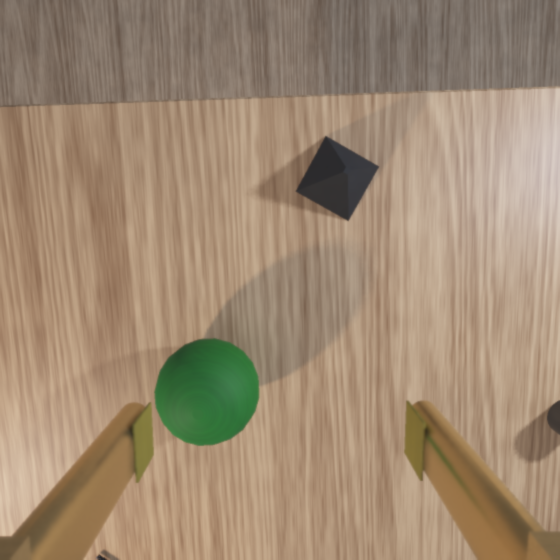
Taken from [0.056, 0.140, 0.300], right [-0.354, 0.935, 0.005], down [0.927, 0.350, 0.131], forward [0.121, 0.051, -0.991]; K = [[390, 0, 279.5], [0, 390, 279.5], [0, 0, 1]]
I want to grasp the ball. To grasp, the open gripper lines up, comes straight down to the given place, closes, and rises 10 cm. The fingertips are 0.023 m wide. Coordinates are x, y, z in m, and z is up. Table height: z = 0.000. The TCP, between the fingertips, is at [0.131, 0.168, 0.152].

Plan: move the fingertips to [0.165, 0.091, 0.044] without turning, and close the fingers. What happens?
A finger hits the ball on the way in.
